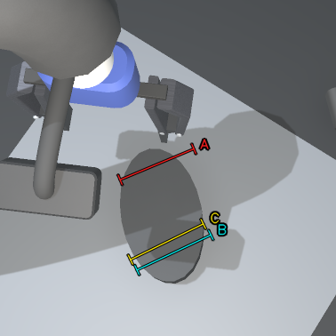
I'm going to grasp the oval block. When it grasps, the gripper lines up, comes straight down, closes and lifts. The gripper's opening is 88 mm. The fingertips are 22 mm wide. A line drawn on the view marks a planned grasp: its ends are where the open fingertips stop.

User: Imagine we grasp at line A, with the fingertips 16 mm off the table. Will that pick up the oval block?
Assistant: No.
